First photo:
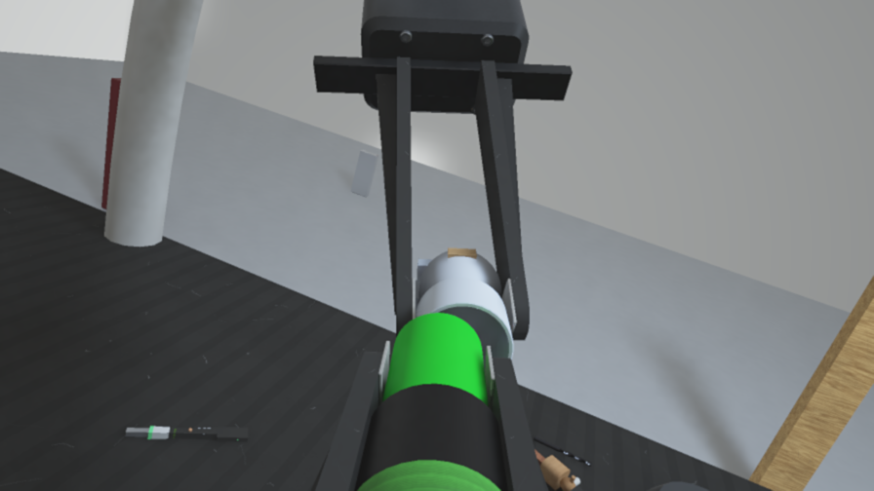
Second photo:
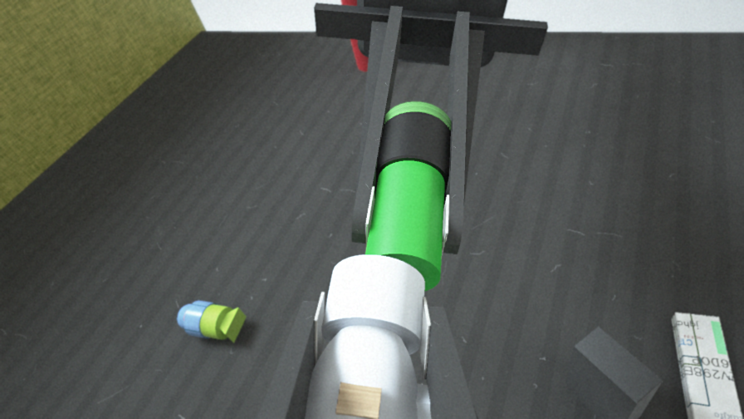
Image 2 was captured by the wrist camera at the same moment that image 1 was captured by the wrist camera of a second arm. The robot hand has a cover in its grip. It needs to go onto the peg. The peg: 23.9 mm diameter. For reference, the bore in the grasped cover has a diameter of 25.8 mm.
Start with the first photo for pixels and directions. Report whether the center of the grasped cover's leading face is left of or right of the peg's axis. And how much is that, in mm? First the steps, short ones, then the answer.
Leading end at [462, 349], peg at [437, 353]
Gap along the axis ≈ 2.7 mm
Pushed straight on, it lands at [462, 354]
Its miss has a component of 24.9 px right
Scale that way ≈ 3.71 px/mm
Offset = 24.9 / 3.71 = 6.7 mm
Final answer: right, 6.7 mm
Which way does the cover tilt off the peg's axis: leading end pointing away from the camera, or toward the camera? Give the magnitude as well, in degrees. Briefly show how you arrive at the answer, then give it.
Leading end at [462, 349]
50 mm back along its center line: [459, 283]
If it were straight, that would be at [459, 283]
The difference has a component of 0.0 px toward the camera
At about 2.57 px/mm, that's 0.0 / 2.57 = 0.0 mm
Its back end leans asin(0.0 / 50) = 0° that way
Final answer: 0°
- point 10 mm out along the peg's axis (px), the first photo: [438, 336]
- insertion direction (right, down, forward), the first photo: [-0.02, 0.30, -0.95]
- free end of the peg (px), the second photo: [401, 274]
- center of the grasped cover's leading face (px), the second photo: [378, 279]
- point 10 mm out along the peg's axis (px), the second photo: [398, 304]
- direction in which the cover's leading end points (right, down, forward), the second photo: [0.13, -0.78, 0.61]
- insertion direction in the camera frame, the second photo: [0.13, -0.78, 0.61]
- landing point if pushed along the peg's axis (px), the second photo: [379, 271]
